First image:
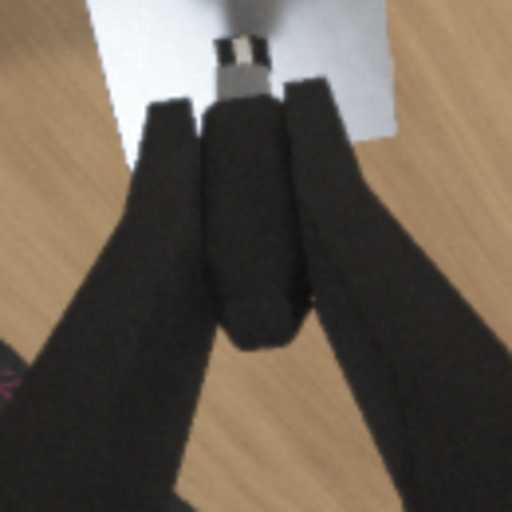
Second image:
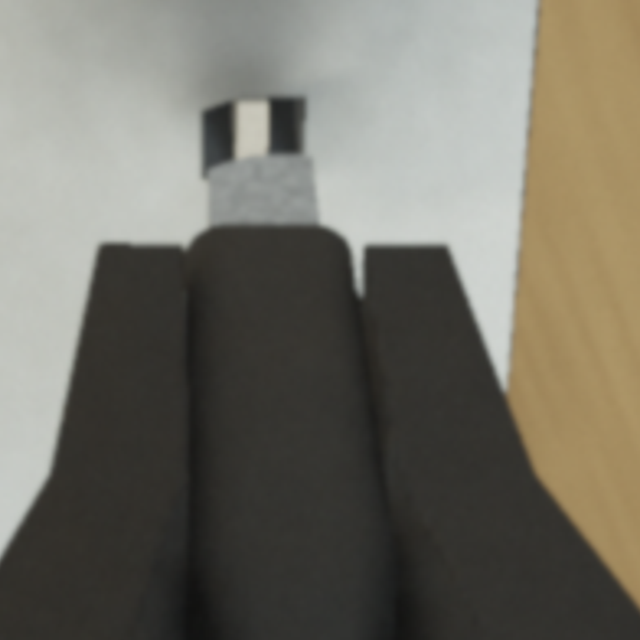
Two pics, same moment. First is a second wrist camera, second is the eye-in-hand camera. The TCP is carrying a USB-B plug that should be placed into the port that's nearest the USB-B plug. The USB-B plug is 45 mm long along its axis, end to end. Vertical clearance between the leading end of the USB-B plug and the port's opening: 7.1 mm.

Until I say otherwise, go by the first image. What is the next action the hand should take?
It's lined up and straight, so slide it straight in.

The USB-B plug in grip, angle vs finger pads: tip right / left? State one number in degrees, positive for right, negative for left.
0.0
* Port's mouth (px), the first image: [243, 59]
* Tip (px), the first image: [244, 86]
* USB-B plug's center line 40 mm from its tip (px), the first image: [258, 288]
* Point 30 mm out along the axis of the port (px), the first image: [253, 192]
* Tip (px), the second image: [258, 201]
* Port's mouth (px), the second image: [252, 145]
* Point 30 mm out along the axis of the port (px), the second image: [273, 414]
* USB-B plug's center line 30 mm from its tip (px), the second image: [281, 501]
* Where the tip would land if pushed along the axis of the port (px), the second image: [254, 147]
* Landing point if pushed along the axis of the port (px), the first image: [242, 58]

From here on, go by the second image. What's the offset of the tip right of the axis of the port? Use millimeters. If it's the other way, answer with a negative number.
+0.1

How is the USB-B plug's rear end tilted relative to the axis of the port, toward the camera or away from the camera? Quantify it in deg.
Away, 0.4°
